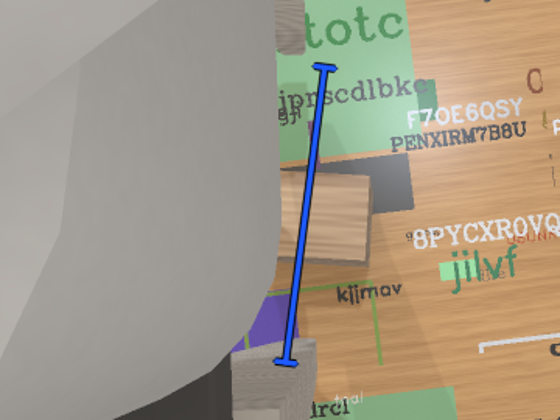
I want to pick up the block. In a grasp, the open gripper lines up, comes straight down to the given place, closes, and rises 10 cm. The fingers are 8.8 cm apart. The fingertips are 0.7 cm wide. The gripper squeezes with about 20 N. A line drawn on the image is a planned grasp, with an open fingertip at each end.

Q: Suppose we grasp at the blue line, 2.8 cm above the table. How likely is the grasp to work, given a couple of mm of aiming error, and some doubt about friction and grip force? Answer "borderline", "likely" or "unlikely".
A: likely
